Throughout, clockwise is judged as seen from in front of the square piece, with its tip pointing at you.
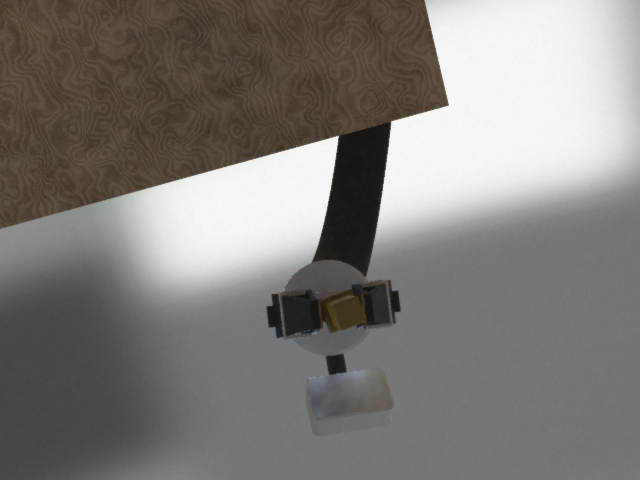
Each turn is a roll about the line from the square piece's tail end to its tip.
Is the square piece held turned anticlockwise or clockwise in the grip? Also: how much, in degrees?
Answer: Anticlockwise, 14°
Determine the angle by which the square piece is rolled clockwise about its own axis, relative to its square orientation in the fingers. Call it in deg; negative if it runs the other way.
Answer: -14
